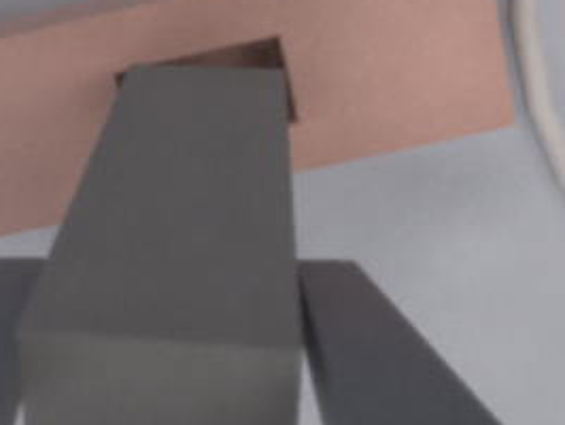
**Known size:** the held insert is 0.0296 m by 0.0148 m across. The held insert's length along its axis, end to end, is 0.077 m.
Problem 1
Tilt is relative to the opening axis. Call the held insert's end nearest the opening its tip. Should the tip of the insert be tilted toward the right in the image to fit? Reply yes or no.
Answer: no
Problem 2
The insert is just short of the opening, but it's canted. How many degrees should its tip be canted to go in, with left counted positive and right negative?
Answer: +6°
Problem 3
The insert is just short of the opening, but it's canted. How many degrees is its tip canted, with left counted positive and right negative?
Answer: -6°
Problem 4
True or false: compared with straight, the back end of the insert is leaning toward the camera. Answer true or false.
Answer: false
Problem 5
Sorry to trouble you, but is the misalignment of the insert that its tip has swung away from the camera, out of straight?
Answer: No
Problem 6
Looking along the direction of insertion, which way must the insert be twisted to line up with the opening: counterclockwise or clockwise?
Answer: counterclockwise
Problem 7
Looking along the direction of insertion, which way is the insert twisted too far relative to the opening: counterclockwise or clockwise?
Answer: clockwise
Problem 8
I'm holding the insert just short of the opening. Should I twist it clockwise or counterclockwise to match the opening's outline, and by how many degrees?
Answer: Counterclockwise, 14 degrees.
